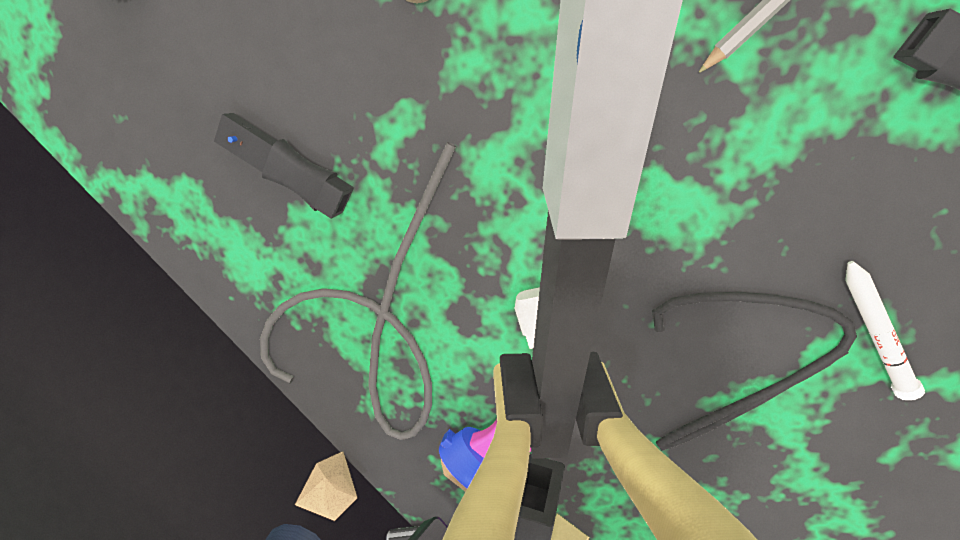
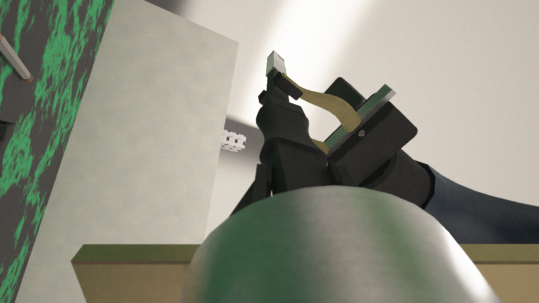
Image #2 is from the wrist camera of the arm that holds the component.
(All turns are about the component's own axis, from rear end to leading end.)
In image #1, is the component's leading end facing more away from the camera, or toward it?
Toward

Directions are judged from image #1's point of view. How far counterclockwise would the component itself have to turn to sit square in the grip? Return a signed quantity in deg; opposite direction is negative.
-21
